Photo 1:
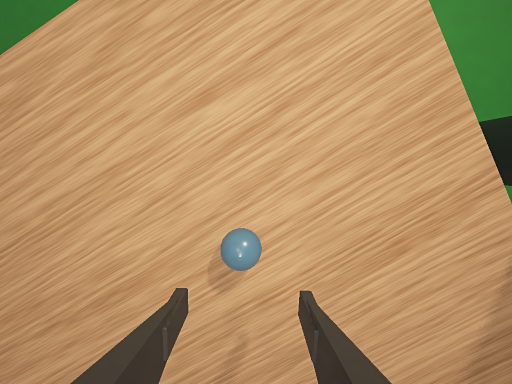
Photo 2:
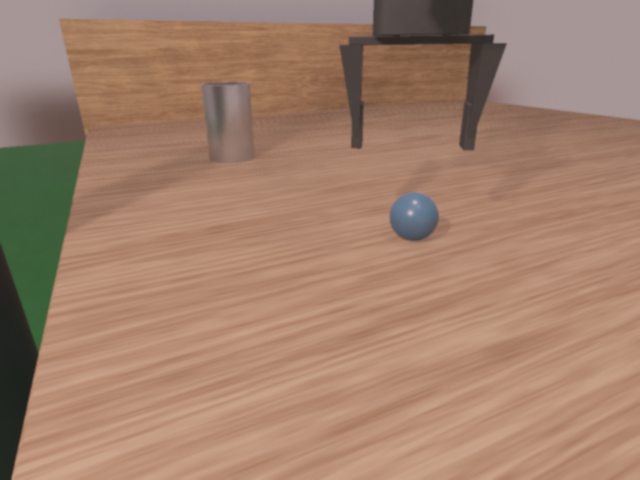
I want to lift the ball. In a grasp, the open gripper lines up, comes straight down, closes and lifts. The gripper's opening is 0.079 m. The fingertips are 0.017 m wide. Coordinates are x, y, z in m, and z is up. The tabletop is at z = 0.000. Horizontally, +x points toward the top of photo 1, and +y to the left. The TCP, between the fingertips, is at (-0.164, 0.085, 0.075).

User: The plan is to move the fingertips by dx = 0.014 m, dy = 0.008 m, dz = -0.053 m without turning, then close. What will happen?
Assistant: It's held firmly, and lifts cleanly.
